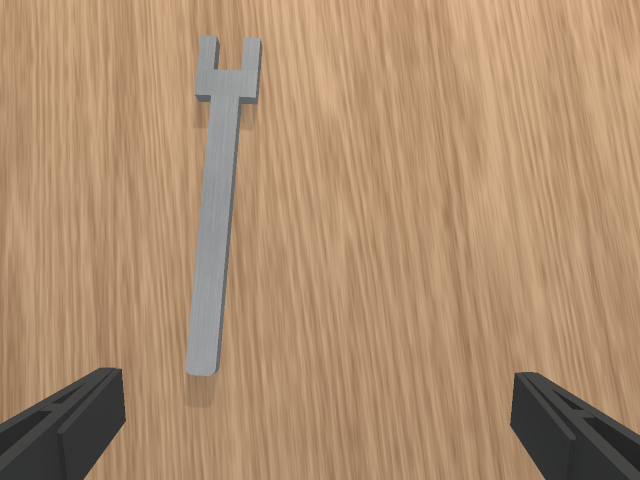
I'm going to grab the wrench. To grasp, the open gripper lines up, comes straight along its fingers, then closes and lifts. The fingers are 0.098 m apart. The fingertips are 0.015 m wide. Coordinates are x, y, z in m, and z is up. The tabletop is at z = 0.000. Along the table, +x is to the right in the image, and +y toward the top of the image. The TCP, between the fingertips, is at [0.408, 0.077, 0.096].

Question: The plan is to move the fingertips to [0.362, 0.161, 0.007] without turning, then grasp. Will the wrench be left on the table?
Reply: No
